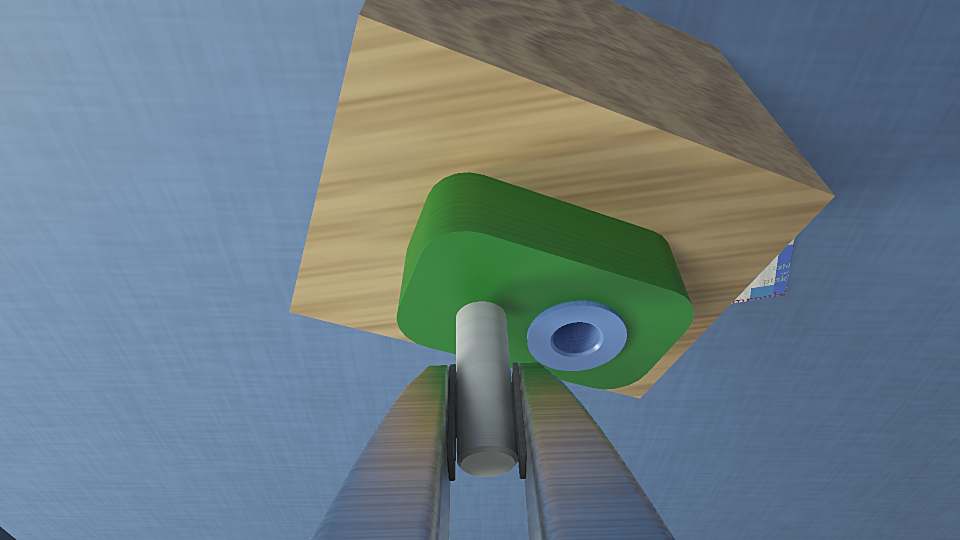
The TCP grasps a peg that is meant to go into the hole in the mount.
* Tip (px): x=480, y=315
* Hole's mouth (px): x=576, y=340
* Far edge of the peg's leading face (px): x=483, y=329
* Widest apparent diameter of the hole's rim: 48 px
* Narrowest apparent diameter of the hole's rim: 31 px
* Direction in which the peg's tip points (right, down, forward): [-0.04, -0.70, 0.71]
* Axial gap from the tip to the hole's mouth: 3 mm
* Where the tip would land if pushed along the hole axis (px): x=480, y=308
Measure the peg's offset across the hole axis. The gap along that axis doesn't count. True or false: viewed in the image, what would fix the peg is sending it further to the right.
True
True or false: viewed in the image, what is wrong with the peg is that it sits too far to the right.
False
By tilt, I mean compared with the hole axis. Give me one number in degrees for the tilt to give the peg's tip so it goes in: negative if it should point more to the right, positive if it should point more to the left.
-2°
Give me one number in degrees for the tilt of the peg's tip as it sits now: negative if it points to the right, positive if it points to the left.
+2°
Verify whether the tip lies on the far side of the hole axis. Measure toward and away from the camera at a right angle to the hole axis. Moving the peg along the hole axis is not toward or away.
No
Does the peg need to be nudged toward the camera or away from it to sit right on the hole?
Away from it
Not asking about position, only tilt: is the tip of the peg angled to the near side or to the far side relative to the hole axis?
Near side
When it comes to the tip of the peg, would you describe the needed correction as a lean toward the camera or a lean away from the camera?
Away
